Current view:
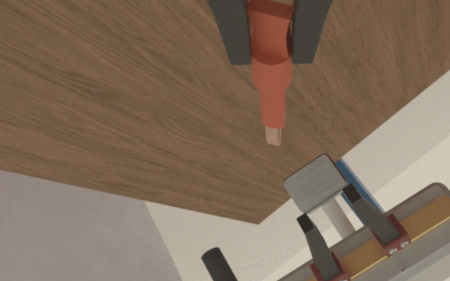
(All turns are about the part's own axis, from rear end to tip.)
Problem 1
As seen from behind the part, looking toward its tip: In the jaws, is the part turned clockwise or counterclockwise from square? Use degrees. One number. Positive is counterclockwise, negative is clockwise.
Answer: -19.0
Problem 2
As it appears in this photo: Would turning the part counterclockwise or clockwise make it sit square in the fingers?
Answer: Counterclockwise
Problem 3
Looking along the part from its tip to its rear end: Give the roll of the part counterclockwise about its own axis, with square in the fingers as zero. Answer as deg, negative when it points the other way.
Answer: 19.0
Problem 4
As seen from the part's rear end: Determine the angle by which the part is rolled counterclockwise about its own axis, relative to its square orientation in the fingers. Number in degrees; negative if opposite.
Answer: -19.0
